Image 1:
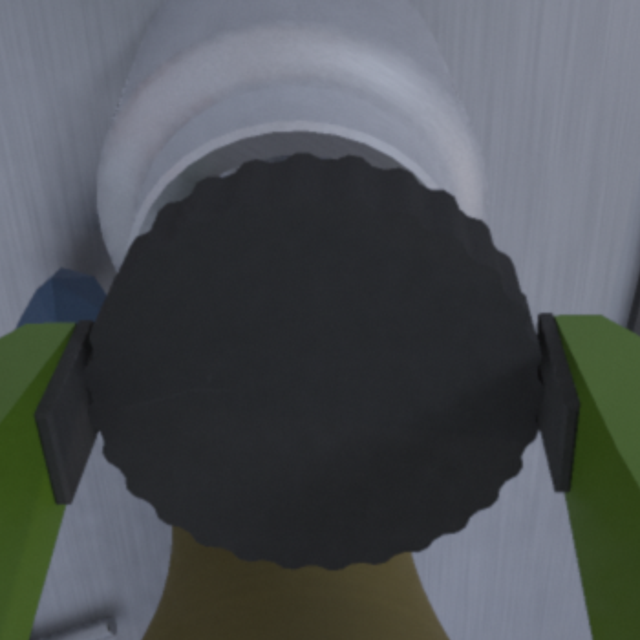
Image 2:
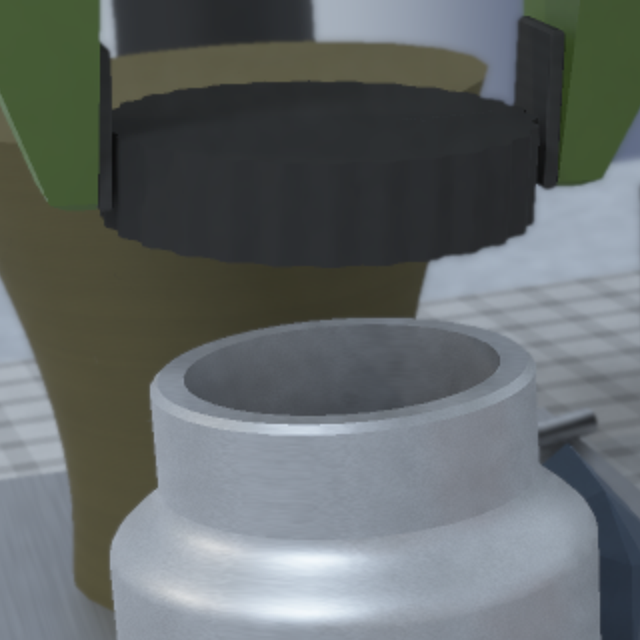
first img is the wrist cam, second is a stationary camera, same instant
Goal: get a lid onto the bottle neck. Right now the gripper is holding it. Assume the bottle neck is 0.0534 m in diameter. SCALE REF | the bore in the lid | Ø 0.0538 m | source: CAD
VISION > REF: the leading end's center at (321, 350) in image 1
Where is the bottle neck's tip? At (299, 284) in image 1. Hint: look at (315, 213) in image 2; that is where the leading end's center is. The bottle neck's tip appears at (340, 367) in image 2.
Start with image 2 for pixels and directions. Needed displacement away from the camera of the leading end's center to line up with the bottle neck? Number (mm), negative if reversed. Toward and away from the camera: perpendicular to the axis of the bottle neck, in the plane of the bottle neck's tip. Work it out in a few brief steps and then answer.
Image 2: leading end at (315, 213), bottle neck at (340, 367)
Image 1: leading end at (321, 350), bottle neck at (299, 284)
Let g be the gap along the axis, d the offset away from image 2's camera, and s the offset to the right in image 2
s ≈ -2.0 mm
In image 2 it looks 20.7 mm out along the axis: 0.96 g + 0.28 d = 20.7
In image 1 it looks 9.2 mm out along the axis: 0.51 g + 0.84 d - 0.18 s = 9.2
Solving: g = 22.5 mm, d = -3.1 mm
Final answer: 3.1
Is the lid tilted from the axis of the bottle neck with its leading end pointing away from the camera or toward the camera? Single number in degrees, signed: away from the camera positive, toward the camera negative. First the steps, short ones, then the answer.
Leading end at (315, 213)
10 mm back along its center line: (317, 139)
If it were straight, that would be at (311, 139)
The difference has a component of 0.2 px toward the camera
At about 1.41 px/mm, that's 0.2 / 1.41 = 0.1 mm
Its rear end leans asin(0.1 / 10) = 1° that way, so its leading end points away from the camera
Final answer: 1
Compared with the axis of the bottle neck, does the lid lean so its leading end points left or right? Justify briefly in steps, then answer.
Leading end at (315, 213)
10 mm back along its center line: (317, 139)
If it were straight, that would be at (311, 139)
The difference has a component of 6.1 px right
At about 7.57 px/mm, that's 6.1 / 7.57 = 0.8 mm
Its rear end leans asin(0.8 / 10) = 5° that way, so its leading end points left
Final answer: left
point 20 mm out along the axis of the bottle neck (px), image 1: (302, 356)
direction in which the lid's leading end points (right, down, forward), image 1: [-0.04, -0.53, 0.85]
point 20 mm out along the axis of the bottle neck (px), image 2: (331, 225)
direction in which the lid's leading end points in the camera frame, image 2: [0.01, 0.94, 0.34]
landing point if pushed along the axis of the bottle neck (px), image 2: (326, 374)
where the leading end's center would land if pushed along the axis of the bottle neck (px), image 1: (316, 269)
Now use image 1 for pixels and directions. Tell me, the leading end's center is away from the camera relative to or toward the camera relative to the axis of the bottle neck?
toward
